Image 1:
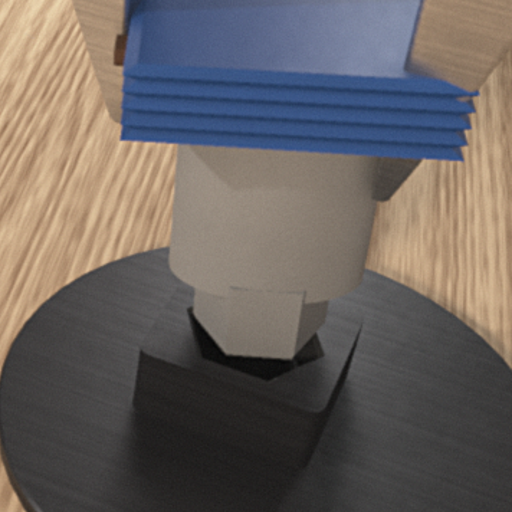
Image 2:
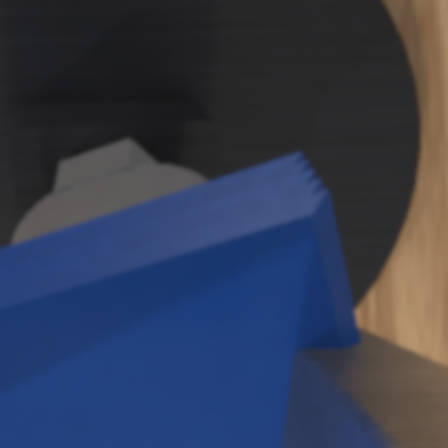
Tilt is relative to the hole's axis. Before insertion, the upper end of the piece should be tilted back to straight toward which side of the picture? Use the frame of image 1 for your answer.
Right
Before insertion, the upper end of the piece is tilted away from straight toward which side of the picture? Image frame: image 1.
Left
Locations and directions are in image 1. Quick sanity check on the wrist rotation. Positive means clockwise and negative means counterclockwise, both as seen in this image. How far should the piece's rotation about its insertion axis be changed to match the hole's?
18°
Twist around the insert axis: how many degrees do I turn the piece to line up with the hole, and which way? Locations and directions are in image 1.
18°, clockwise
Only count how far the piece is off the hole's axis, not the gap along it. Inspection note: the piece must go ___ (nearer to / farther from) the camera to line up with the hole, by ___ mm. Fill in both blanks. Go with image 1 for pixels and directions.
Nearer to, 2.1 mm
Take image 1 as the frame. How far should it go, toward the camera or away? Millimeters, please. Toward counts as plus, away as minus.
+2.1 mm
